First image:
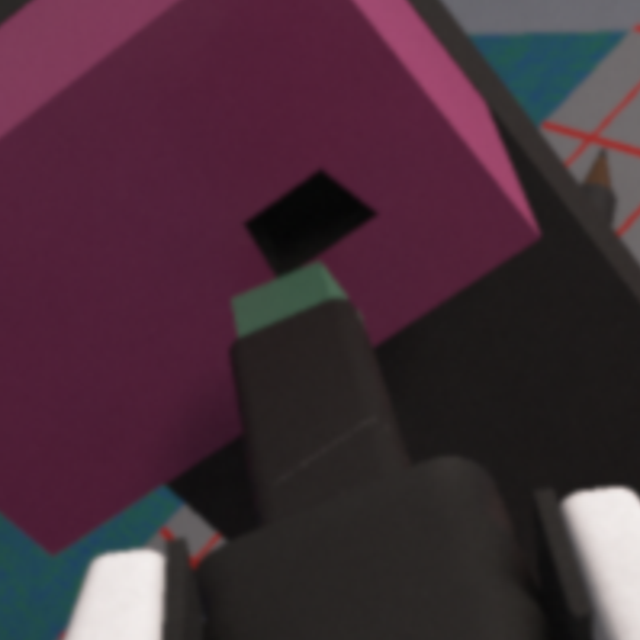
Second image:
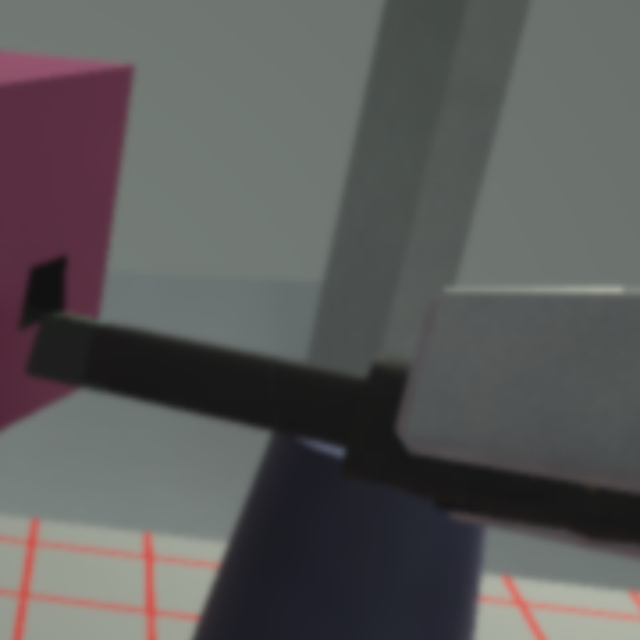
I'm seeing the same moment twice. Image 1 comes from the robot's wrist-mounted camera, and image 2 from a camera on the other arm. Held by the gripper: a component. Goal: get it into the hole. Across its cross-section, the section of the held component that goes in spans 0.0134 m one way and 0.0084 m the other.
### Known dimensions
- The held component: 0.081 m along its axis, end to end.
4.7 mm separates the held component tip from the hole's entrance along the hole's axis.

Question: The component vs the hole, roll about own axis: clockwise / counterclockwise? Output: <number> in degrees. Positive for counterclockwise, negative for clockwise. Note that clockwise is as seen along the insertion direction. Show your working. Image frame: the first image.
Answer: Across its tip, its midline runs from x=237, y=330 to x=342, y=285
Matched to the hole, that would run from x=245, y=340 to x=335, y=274
So it's rolled about 15° clockwise
Answer: -15

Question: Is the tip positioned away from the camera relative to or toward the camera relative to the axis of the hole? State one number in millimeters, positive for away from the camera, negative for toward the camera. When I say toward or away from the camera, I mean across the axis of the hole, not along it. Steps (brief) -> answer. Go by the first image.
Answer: The first image: tip at x=290, y=307, hole at x=305, y=222
The second image: tip at x=49, y=343, hole at x=45, y=291
Let g be the gap along the axis, d the offset away from the first image's camera, and s the offset to the right in the first image
s ≈ -3.1 mm
In the first image it looks 8.8 mm out along the axis: 0.51 g + 0.86 d + 0.02 s = 8.8
In the second image it looks 2.2 mm out along the axis: 0.9 g - 0.1 d + 0.42 s = 2.2
Solving: g = 4.7 mm, d = 7.5 mm
Answer: 7.5

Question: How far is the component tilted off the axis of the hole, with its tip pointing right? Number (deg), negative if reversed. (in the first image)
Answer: -3

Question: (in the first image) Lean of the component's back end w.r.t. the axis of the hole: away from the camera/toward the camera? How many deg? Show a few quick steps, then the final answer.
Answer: If it were straight, the component would be seen about 34° from end-on
It's seen about 32° from end-on
Its back end leans 34 - 32 = 2° toward the camera, so its tip points away from the camera
Answer: toward, 2 degrees

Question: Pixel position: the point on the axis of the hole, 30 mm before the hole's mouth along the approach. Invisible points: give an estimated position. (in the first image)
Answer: x=333, y=385

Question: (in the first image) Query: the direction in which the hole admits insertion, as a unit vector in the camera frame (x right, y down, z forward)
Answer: [-0.08, -0.56, 0.83]

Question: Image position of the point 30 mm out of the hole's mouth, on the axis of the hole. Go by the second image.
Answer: x=255, y=337

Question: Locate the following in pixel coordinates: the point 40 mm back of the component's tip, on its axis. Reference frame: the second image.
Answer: x=354, y=410

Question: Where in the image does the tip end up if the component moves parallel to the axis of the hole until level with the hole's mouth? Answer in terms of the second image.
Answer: x=18, y=336

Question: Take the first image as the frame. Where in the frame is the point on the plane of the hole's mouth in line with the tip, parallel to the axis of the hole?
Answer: x=286, y=284

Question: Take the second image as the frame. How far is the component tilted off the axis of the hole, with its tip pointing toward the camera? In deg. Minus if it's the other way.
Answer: 3
